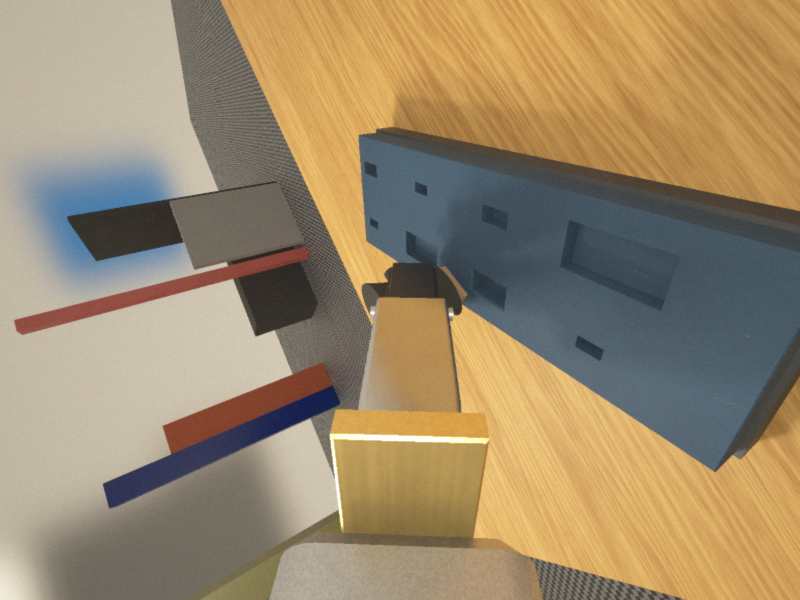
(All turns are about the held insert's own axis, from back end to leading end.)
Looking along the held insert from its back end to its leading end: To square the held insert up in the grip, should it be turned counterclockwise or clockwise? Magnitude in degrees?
counterclockwise, 24.7°

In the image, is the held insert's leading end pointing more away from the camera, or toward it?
away

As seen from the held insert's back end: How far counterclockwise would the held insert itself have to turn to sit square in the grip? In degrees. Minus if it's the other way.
24.7

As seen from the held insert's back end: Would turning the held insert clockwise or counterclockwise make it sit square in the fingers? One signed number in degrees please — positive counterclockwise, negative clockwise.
24.7
